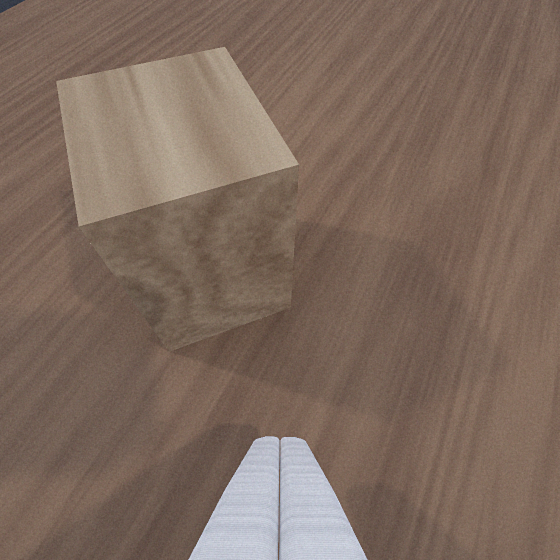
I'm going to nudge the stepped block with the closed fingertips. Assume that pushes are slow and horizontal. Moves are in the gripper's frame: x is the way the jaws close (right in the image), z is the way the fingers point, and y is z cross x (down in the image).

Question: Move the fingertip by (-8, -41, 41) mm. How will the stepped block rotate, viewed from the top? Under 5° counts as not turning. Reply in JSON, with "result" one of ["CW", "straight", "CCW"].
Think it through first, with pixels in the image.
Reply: The push goes from (279, 444) to (258, 255).
In the image, it goes mostly up.
The center of mass is at (188, 201). Projected to the push's height, it's at (191, 212).
The push's line passes right of the center of mass.
Pushing up, right of the center of mass, turns it counterclockwise.
Answer: {"result": "CCW"}

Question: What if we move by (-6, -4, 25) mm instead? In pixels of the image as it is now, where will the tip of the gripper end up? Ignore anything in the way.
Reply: (262, 380)

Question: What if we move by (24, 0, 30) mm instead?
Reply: (353, 385)

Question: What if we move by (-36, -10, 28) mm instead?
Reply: (168, 356)

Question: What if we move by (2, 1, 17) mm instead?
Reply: (286, 410)
